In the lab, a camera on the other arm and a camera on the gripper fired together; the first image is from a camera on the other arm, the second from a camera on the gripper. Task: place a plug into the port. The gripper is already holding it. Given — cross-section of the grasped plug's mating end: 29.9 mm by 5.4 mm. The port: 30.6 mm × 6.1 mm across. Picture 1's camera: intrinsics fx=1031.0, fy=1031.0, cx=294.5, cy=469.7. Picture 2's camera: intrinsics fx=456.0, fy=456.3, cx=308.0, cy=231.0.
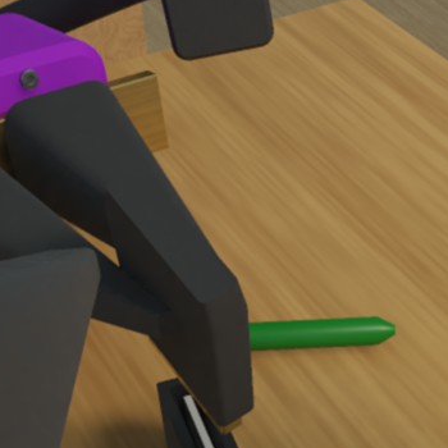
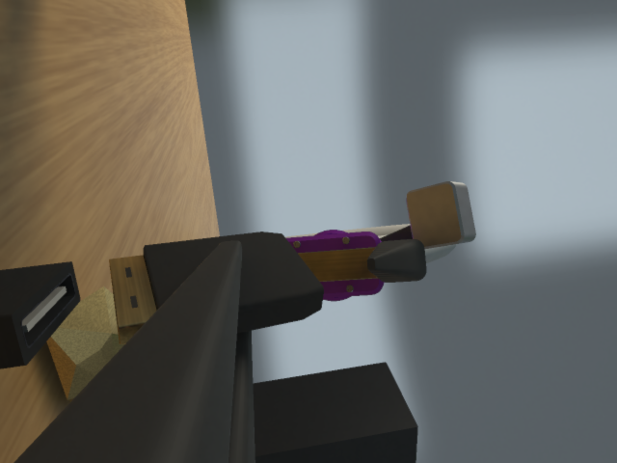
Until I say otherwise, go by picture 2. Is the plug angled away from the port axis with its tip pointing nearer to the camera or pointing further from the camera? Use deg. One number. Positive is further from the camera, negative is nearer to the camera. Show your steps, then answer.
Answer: If it were straight, the plug would be seen about 74° from end-on
It's seen about 90° from end-on
Its tail end leans 90 - 74 = 16° further from the camera, so its tip points nearer to the camera
Answer: -16

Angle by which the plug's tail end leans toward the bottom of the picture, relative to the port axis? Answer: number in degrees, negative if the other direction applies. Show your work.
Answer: Tip at [113, 298]
50 mm back along its center line: [297, 269]
If it were straight, that would be at [310, 272]
The difference has a component of 4.9 px toward the top of the picture
At about 3.6 px/mm, that's 4.9 / 3.6 = 1.4 mm
Its tail end leans asin(1.4 / 50) = 2° that way, so its tip points toward the bottom of the picture
Answer: -2

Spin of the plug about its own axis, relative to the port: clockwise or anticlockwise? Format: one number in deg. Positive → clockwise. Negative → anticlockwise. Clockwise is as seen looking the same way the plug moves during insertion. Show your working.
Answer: Across its tip, its midline runs from [112, 289] to [114, 306]
Matched to the port, that would run from [112, 287] to [114, 308]
So it's rolled about 16° anticlockwise
Answer: -16

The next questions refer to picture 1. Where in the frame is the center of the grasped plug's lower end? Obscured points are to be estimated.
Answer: [195, 380]

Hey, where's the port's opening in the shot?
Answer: [201, 427]

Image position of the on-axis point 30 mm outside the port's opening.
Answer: [187, 326]

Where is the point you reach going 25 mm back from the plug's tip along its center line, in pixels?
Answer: [184, 316]

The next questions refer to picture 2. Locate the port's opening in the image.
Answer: [51, 306]

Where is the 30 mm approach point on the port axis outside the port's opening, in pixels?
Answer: [176, 289]

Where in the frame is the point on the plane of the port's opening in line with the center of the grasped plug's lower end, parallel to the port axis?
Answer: [51, 306]

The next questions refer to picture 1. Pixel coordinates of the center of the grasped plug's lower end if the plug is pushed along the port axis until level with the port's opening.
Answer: [201, 427]
